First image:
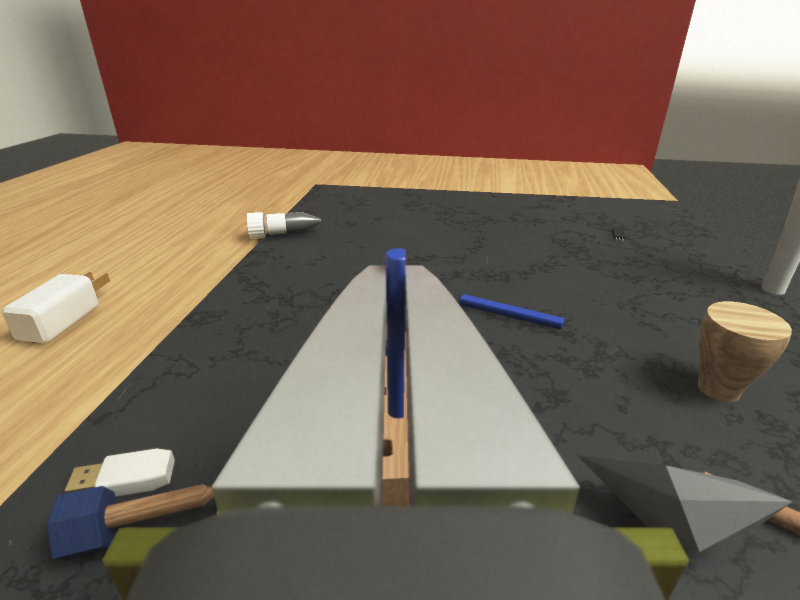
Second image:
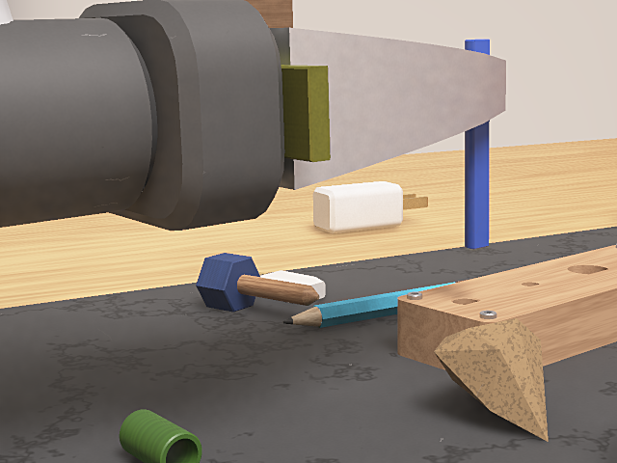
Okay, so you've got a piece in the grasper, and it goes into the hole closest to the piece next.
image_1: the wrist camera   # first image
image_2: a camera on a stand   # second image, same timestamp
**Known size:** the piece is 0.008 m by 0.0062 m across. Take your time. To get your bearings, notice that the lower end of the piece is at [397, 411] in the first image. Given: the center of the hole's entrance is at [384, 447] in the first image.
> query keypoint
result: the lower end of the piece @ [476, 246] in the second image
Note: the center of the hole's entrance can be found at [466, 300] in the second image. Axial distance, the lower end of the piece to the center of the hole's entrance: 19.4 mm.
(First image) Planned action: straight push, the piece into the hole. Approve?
No. Roll the piece 3 degrees counterclockwise, as seen from its tail end. Move the piece 5.2 mm left. Then guide it straight in.
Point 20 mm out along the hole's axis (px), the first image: [384, 409]
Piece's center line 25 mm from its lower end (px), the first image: [398, 359]
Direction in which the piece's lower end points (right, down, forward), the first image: [0.00, 0.86, 0.51]
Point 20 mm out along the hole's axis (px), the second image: [466, 242]
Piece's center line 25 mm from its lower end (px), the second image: [477, 171]
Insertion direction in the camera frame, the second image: [0.02, 0.98, 0.19]
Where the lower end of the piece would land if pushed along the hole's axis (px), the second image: [476, 304]
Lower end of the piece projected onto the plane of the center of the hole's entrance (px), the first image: [397, 447]
